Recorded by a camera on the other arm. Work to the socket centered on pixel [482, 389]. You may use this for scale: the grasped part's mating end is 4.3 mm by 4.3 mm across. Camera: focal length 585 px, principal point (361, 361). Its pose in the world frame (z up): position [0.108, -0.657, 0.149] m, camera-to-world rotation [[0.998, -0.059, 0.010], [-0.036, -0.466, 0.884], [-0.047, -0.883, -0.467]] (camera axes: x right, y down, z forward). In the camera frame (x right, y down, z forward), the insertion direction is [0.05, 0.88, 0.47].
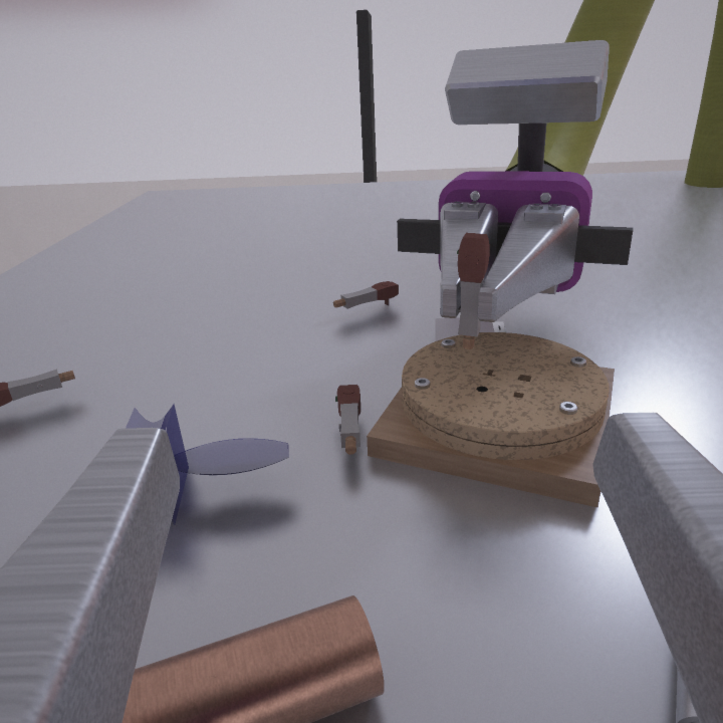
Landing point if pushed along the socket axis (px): (466, 384)
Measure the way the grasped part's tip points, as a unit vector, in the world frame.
[-0.01, 0.01, -1.00]
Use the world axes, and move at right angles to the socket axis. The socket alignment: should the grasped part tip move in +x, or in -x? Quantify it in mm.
+x, 6 mm
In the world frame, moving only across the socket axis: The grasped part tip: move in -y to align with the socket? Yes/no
Yes
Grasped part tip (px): (468, 347)
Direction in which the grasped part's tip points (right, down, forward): [0.03, 0.88, 0.47]
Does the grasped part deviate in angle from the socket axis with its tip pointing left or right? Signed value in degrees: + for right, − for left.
-1
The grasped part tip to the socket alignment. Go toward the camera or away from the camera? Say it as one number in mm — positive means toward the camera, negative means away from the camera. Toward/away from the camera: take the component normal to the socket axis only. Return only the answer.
3
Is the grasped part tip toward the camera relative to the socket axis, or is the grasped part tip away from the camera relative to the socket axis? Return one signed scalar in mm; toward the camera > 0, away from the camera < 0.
-3
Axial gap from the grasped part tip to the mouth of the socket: 18 mm
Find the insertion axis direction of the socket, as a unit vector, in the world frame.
[0.00, 0.00, -1.00]
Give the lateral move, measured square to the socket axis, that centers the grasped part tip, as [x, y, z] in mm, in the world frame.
[5.6, -4.4, 0.0]
